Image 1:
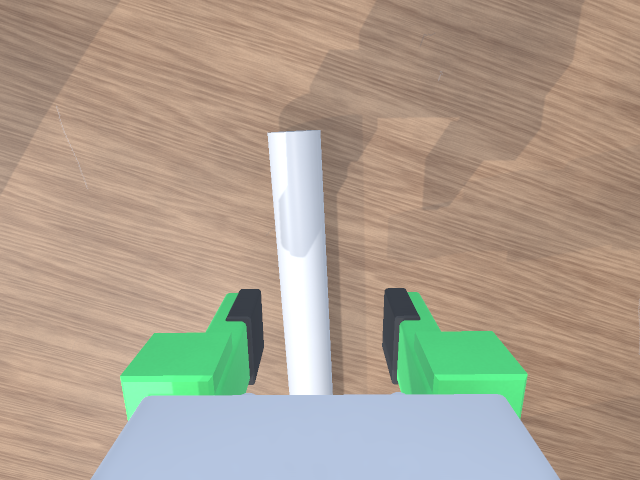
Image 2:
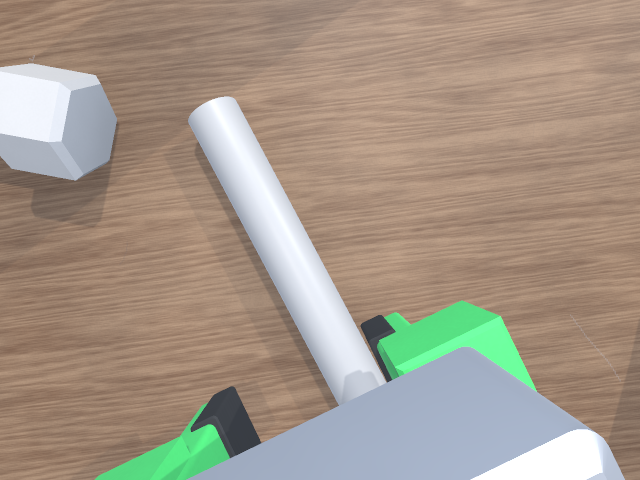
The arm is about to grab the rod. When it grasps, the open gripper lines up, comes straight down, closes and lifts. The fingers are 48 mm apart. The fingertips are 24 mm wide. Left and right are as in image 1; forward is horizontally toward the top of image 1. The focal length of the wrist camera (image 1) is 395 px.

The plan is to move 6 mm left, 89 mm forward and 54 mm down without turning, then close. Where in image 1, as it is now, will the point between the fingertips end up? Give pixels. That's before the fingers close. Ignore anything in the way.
(309, 92)

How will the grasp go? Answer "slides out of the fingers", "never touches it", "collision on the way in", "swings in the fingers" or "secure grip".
never touches it
